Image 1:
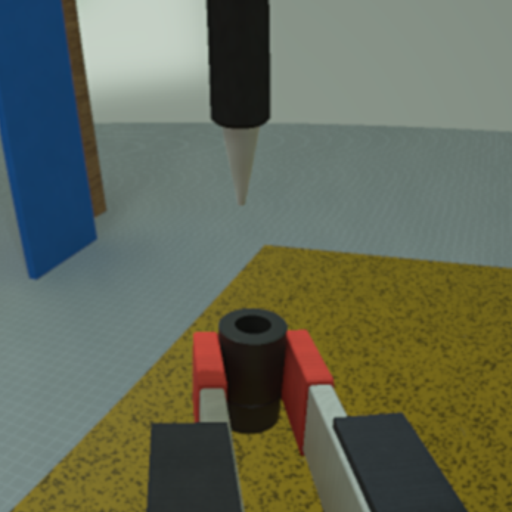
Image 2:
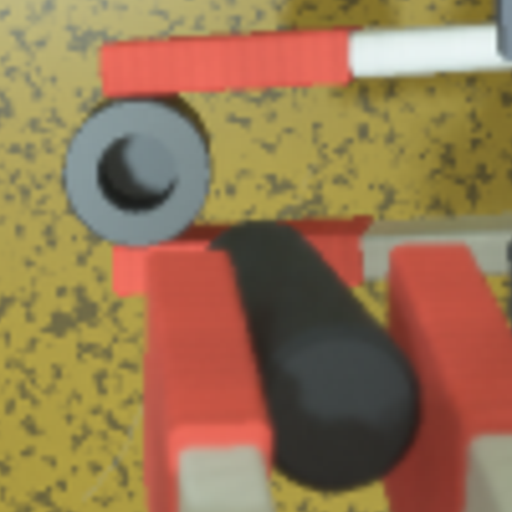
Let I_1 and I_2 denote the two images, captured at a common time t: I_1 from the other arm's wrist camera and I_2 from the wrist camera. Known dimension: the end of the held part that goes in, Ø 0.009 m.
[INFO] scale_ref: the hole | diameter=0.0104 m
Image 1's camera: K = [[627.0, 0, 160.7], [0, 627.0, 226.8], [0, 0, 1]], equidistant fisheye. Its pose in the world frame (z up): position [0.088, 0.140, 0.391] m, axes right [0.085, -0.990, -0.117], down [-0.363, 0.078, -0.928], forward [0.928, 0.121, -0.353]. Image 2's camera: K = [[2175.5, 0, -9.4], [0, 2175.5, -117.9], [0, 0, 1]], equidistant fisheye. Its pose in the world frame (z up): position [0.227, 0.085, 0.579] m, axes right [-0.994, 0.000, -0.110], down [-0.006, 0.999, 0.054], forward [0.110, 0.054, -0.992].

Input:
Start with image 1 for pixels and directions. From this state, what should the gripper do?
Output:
Swing the held part's back end 5 degrees further from the camera, pivoting on its tip. Move the held part 4 mm to the right and 13 mm further from the camera. Then slide it straight in.
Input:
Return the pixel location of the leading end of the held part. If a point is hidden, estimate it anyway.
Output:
(241, 204)
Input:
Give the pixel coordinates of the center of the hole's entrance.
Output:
(253, 324)
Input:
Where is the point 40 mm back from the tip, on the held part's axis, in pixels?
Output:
(238, 31)
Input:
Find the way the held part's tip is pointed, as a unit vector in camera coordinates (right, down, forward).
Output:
[0.06, 0.89, 0.44]
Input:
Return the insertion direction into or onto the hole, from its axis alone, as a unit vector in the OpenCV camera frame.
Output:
[0.03, 0.93, 0.38]
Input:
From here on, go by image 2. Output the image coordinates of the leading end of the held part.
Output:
(239, 251)
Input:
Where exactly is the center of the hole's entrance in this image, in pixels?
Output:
(136, 173)
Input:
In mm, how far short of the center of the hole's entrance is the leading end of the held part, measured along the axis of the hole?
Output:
40 mm
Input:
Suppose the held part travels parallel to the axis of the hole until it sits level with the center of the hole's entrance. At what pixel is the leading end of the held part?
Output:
(234, 211)
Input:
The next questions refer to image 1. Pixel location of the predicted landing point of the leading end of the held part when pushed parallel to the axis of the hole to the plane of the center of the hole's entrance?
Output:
(237, 349)
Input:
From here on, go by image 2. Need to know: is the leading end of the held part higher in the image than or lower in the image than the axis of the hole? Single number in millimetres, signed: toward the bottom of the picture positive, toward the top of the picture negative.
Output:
5
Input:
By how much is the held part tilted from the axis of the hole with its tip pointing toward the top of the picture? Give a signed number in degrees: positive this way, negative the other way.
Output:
1
